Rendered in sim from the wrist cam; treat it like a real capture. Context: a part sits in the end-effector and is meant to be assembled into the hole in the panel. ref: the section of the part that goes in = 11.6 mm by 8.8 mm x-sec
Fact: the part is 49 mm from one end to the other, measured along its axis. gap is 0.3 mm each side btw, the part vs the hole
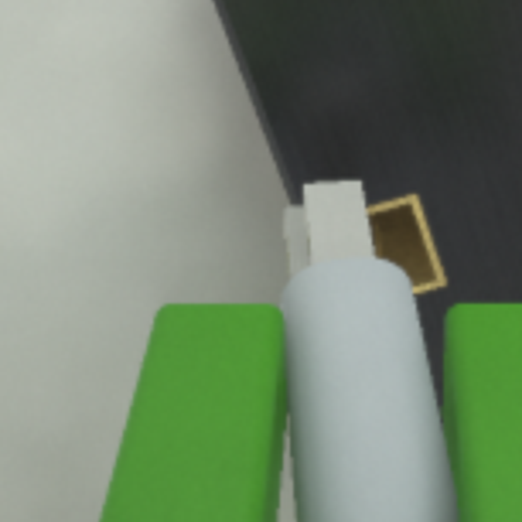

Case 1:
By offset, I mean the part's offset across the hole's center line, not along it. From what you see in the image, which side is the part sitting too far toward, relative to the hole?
The left

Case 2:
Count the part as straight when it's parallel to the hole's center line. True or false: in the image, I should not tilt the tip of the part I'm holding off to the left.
True

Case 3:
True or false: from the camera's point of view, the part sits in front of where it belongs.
True

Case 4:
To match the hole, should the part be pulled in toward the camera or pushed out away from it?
Pushed out

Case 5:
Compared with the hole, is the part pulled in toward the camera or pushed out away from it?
Pulled in

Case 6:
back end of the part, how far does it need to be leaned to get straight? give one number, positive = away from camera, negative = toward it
-12°

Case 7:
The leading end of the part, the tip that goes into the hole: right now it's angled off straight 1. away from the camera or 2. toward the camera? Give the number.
2

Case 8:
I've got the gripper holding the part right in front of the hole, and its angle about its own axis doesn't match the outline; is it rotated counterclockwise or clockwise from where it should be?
It's rotated 17° clockwise from where it should be.
